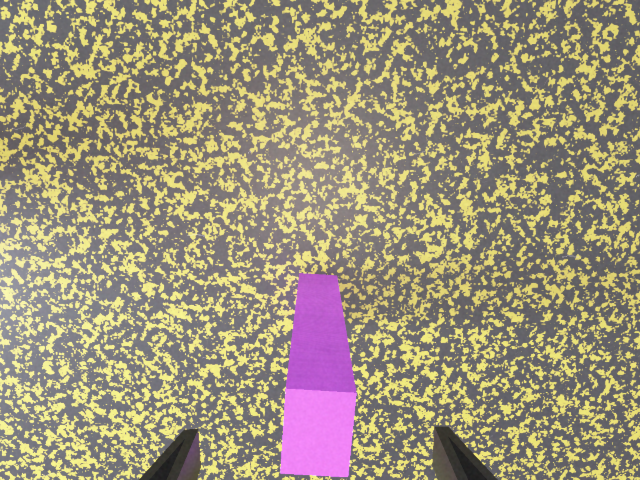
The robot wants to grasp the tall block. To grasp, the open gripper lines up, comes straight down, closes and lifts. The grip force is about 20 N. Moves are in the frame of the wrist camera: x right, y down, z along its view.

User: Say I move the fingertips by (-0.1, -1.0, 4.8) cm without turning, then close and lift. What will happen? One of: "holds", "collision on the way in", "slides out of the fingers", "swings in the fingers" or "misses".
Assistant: holds

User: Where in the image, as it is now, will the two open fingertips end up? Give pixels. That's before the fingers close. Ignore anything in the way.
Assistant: (229, 365) and (398, 364)

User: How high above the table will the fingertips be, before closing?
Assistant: 9.4 cm

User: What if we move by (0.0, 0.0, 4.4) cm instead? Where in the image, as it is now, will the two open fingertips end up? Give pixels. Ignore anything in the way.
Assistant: (231, 394) and (403, 392)

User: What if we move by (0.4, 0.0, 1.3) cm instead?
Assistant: (223, 428) and (435, 426)

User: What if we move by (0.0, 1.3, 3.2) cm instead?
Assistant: (224, 442) and (410, 440)

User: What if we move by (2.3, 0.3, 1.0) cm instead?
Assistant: (283, 441) and (499, 439)

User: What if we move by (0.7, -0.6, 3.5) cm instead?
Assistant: (246, 386) and (428, 384)

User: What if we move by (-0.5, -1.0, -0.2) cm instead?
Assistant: (179, 416) and (416, 414)

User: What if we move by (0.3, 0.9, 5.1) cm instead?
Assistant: (241, 410) and (407, 409)
